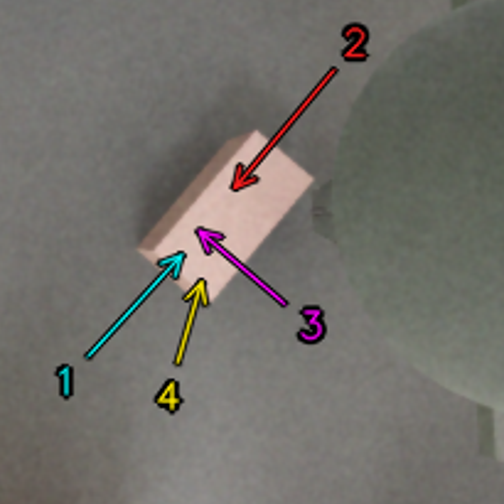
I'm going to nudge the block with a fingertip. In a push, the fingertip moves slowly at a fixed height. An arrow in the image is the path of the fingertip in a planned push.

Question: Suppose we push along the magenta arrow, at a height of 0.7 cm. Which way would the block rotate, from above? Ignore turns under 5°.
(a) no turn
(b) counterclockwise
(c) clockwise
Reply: c
